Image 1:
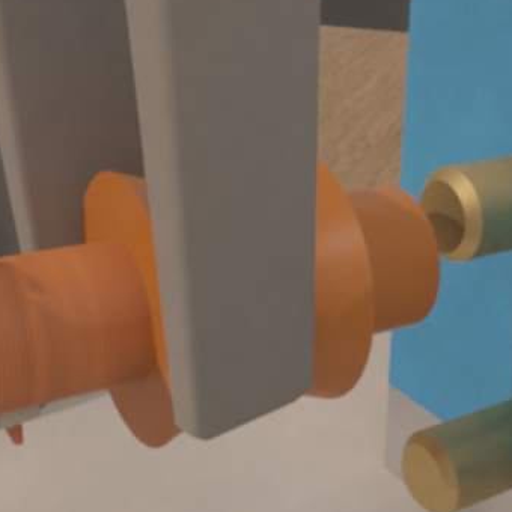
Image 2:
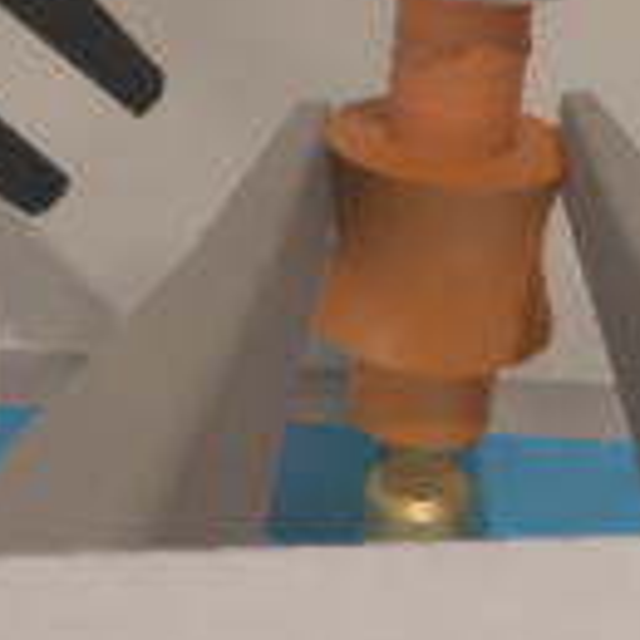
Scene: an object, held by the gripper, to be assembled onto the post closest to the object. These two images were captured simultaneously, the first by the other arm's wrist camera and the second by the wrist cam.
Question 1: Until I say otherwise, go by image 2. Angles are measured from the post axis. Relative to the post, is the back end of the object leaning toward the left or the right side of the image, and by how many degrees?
Toward the right side, 2 degrees

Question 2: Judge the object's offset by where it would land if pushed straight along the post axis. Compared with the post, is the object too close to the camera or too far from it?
Too far

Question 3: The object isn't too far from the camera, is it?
Yes, it is.
